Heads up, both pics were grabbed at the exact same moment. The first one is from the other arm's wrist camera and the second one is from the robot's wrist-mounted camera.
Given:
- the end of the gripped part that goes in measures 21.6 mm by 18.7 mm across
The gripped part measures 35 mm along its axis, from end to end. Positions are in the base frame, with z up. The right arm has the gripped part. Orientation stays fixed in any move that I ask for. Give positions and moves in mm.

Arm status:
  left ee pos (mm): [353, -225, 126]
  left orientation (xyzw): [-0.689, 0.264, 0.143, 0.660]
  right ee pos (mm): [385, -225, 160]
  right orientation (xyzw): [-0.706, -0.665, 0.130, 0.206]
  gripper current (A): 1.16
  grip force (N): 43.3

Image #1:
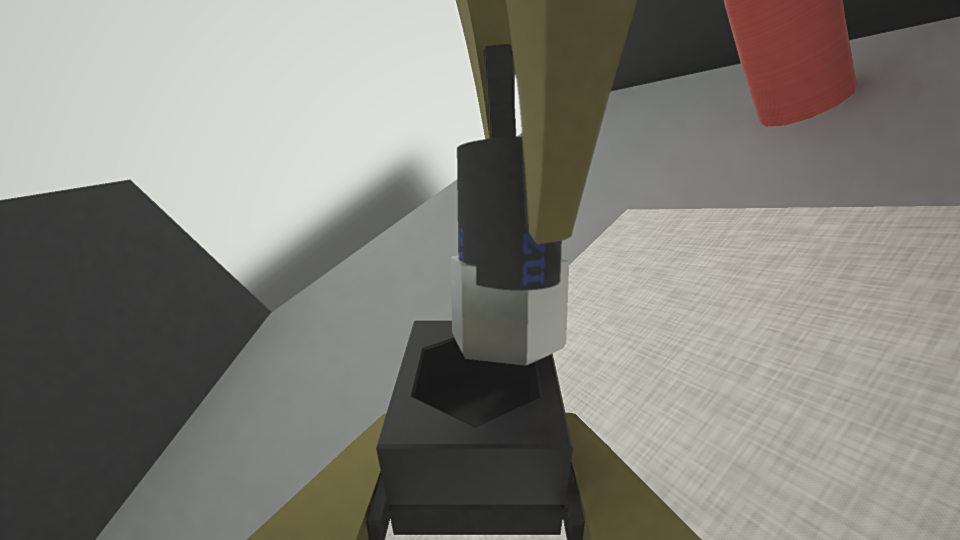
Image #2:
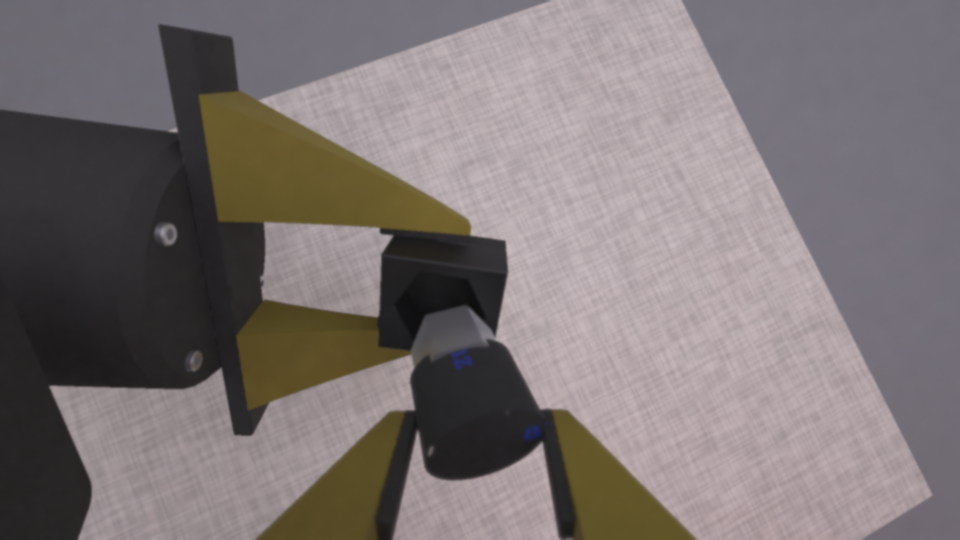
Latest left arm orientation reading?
[-0.689, 0.264, 0.143, 0.660]
